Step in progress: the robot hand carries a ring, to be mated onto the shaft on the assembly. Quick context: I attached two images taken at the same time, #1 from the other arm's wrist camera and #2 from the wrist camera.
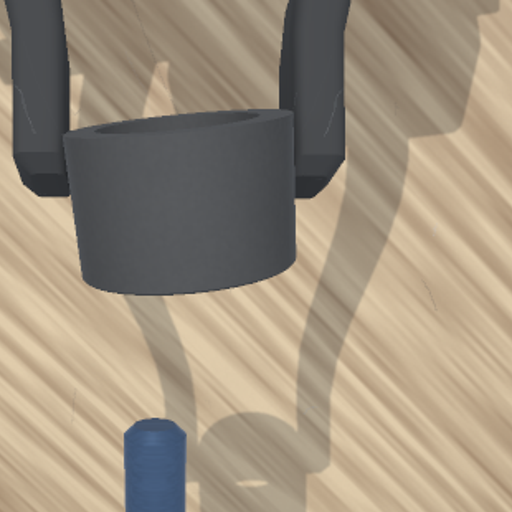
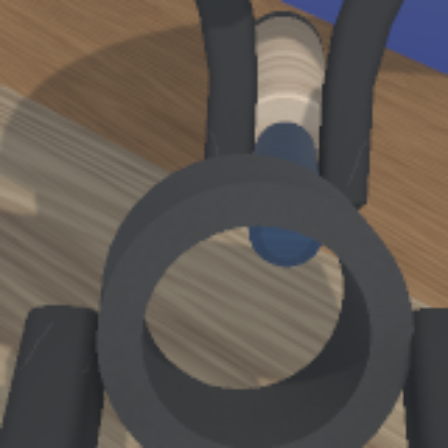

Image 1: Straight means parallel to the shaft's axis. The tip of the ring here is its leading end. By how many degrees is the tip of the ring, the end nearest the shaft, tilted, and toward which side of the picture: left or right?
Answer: 5.2° to the right

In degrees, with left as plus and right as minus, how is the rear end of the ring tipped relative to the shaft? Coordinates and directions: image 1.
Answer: +5.2°

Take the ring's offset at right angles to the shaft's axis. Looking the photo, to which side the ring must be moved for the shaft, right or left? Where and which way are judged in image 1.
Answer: Left

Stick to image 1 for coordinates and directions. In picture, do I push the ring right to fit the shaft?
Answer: No

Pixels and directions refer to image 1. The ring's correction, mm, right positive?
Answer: -5 mm

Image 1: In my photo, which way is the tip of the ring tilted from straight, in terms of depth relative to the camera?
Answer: Away from the camera

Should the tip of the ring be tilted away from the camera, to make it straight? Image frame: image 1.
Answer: No

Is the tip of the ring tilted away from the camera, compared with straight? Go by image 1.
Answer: Yes
